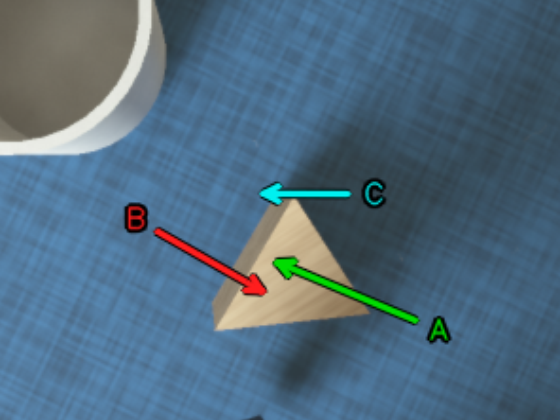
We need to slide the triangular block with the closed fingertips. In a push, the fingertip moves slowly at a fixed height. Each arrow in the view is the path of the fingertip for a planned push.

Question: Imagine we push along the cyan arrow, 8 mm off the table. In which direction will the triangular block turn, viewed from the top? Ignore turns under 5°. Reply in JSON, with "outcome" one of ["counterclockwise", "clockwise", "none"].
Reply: {"outcome": "counterclockwise"}
